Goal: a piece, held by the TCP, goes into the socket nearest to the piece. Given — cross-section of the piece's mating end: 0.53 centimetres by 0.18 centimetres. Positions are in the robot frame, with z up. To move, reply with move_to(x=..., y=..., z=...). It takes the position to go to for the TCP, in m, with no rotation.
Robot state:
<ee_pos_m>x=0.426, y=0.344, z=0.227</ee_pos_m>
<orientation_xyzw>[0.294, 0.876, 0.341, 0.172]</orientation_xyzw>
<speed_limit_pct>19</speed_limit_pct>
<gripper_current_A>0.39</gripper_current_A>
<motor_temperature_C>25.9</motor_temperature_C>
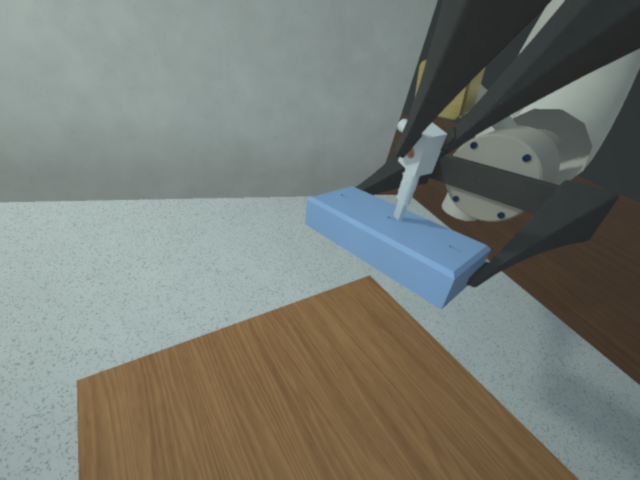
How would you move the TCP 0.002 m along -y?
move_to(x=0.426, y=0.342, z=0.227)
